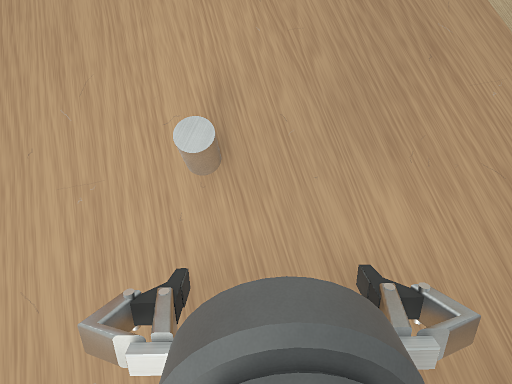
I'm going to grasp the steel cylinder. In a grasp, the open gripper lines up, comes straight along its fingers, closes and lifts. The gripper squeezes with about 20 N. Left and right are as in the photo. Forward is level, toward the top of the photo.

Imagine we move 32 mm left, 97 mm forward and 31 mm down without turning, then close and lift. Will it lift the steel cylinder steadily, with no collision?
Yes.

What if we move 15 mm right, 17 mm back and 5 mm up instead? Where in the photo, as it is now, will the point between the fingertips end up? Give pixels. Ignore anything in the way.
[306, 312]

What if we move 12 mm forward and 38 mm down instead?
[269, 260]

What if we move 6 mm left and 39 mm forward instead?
[261, 202]

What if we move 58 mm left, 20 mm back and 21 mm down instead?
[166, 317]

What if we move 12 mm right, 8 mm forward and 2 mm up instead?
[297, 259]

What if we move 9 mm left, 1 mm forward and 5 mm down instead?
[255, 274]

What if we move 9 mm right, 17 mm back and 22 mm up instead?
[298, 315]
